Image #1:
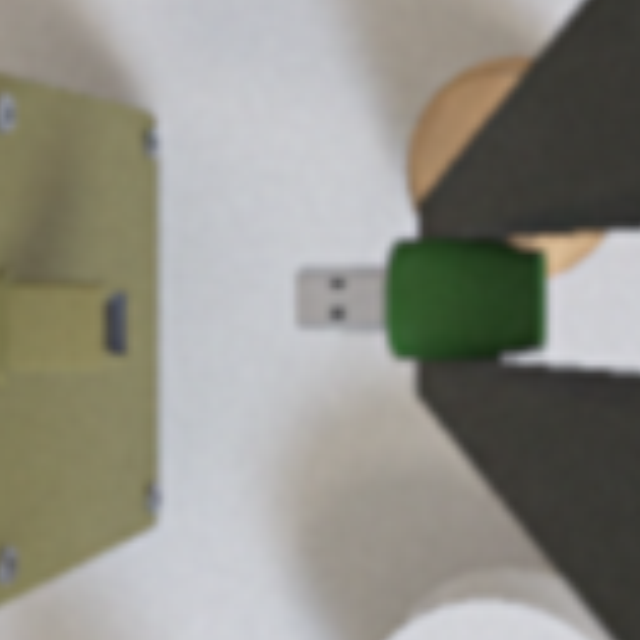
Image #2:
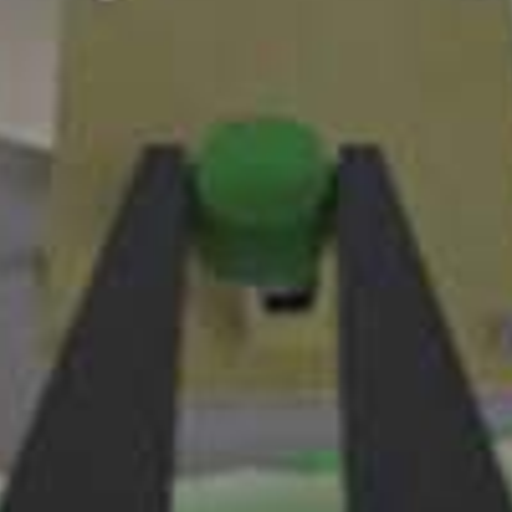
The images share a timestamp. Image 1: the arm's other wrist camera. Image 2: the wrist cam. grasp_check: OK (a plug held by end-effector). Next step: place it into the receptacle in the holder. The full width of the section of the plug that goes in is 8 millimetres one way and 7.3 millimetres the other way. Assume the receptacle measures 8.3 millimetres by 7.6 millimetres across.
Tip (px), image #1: [300, 298]
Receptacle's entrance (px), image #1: [115, 324]
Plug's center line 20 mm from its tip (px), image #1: [458, 299]
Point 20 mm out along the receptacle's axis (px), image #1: [260, 325]
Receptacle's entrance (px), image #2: [288, 283]
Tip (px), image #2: [260, 256]
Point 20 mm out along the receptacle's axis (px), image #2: [291, 239]
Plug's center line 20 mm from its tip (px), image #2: [262, 203]
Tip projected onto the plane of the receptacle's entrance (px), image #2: [260, 313]
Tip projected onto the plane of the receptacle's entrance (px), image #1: [104, 297]

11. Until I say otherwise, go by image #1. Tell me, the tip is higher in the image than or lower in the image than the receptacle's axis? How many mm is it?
3.5 mm higher

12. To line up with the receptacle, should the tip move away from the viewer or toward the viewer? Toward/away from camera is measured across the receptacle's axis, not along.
Away

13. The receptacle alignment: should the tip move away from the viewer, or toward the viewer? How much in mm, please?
3.8 mm away

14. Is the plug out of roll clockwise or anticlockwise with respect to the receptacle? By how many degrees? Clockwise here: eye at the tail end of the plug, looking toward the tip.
1.8° clockwise

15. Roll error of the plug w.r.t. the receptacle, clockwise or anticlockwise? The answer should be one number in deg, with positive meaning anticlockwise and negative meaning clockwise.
-1.8

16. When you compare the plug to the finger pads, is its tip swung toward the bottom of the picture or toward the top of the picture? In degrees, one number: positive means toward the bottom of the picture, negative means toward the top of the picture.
-0.2

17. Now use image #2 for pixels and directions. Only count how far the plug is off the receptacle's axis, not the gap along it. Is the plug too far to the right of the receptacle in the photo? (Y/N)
N

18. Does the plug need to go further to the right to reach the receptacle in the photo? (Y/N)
Y
